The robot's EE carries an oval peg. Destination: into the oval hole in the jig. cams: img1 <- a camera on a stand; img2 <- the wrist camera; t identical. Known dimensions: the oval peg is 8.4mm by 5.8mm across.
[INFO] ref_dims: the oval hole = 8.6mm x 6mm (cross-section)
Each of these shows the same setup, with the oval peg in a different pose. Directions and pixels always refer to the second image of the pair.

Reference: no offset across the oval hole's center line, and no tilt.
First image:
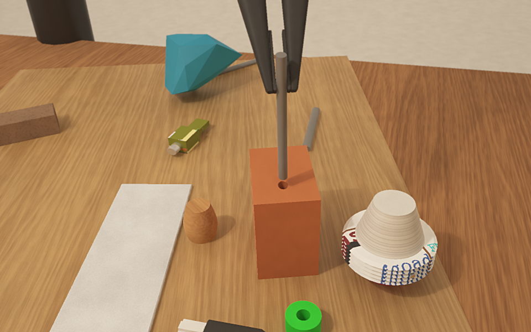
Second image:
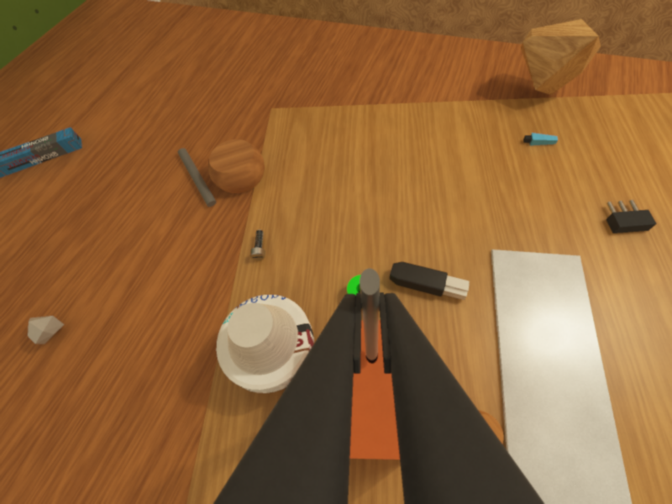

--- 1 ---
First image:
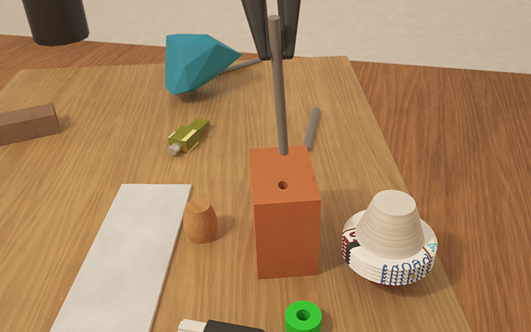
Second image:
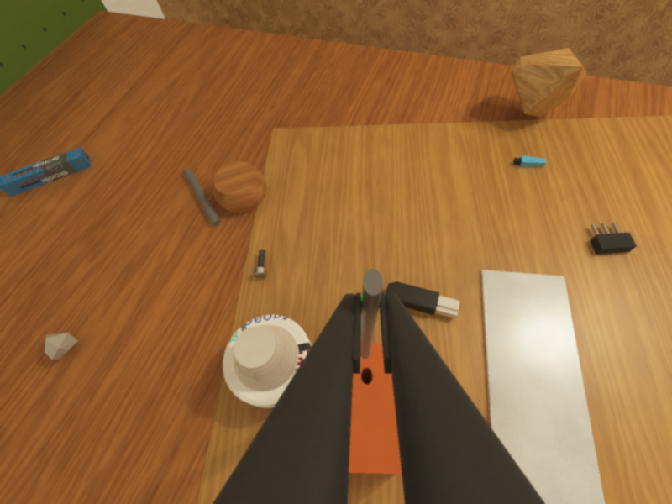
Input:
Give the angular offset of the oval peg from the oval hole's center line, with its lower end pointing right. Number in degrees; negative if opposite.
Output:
-3
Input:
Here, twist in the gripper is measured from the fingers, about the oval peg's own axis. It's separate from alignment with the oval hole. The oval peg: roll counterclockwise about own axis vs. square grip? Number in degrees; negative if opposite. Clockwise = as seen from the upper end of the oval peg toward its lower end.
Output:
0
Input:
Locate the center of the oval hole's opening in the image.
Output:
(366, 375)

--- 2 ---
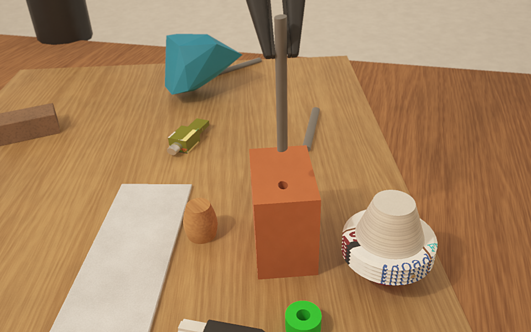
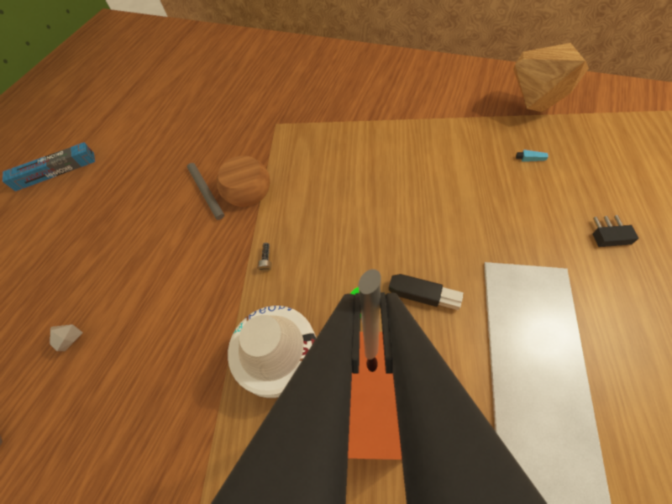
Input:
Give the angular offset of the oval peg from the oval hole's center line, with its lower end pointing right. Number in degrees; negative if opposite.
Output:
0
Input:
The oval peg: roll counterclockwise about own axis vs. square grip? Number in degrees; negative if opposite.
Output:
-30
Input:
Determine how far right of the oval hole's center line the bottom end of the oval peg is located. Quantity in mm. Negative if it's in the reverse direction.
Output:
0.0
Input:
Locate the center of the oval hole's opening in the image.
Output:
(372, 363)

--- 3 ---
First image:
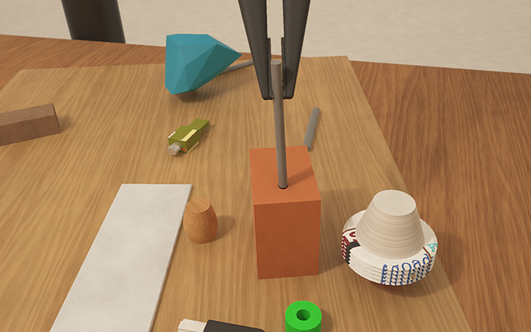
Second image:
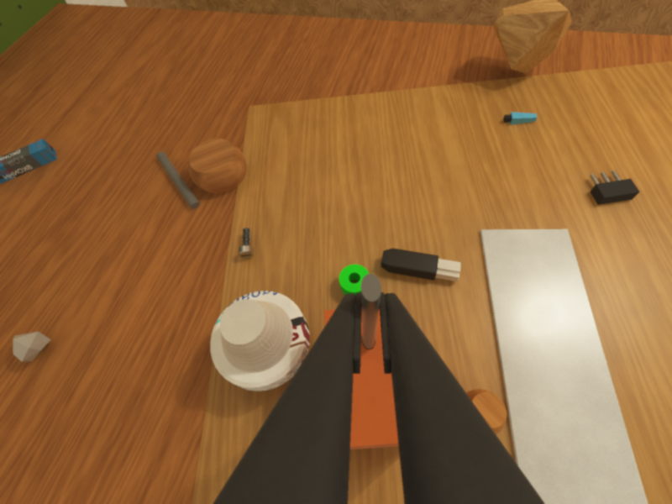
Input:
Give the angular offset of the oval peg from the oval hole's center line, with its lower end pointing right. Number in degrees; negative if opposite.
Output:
-2
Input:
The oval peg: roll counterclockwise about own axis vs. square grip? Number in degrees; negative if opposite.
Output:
5
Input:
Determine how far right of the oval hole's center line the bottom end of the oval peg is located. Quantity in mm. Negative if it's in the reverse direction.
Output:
0.0
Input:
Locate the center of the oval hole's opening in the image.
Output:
(368, 340)
